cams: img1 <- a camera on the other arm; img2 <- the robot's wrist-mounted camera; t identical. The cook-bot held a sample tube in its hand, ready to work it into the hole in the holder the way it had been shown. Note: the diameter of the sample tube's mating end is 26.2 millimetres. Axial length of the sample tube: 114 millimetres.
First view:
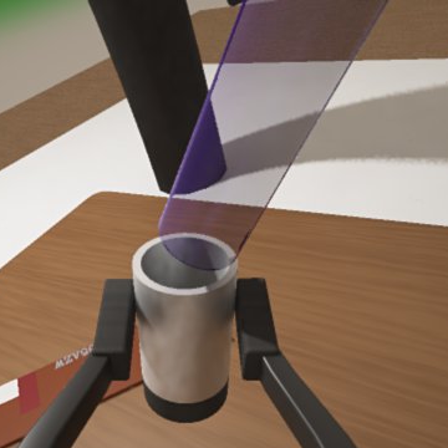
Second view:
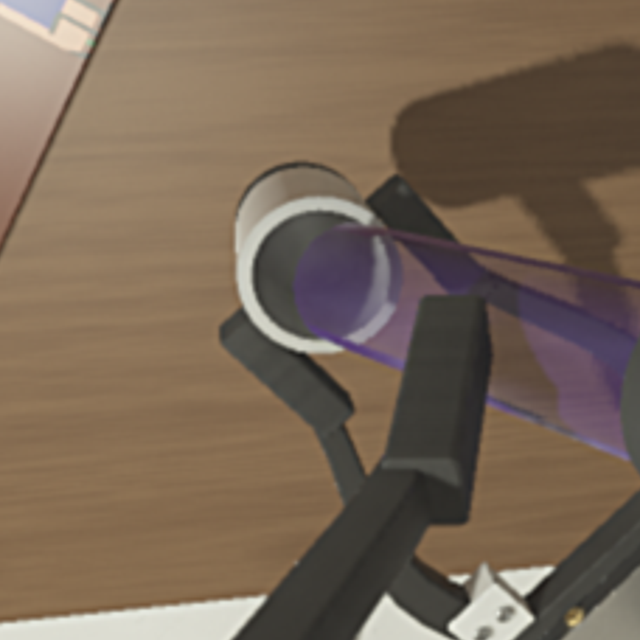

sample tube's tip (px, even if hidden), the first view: (198, 239)
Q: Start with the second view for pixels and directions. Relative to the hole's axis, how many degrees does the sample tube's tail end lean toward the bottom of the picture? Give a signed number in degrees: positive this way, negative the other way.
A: -2
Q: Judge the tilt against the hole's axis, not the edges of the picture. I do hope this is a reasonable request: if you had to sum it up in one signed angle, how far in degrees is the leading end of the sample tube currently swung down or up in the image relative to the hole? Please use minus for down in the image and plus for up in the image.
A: -2°
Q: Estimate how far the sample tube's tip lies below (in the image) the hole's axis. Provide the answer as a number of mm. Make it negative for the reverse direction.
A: 0
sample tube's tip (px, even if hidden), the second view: (351, 284)
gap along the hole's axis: 10 mm
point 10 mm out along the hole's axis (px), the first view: (184, 235)
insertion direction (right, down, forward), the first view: [0.01, 0.77, 0.64]
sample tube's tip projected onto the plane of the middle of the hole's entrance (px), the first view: (197, 266)
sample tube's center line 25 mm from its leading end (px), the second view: (411, 302)
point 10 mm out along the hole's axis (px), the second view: (326, 286)
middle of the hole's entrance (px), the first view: (185, 261)
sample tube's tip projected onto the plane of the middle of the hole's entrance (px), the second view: (346, 274)
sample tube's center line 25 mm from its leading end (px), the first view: (228, 177)
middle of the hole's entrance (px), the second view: (322, 276)
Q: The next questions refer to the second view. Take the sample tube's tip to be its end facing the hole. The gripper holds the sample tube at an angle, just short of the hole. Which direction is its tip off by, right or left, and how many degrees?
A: Left, 21 degrees
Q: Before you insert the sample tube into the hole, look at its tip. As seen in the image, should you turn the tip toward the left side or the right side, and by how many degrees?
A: The right side, 21 degrees
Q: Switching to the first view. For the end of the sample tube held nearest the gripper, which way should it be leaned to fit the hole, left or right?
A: left
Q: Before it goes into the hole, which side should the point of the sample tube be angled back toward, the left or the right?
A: It should be angled back toward the right.
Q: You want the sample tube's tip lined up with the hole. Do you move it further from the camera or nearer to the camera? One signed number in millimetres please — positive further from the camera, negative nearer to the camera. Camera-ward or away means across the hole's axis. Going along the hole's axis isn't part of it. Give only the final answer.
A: 3
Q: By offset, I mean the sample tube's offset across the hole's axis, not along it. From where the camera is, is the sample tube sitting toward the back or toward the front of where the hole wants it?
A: front
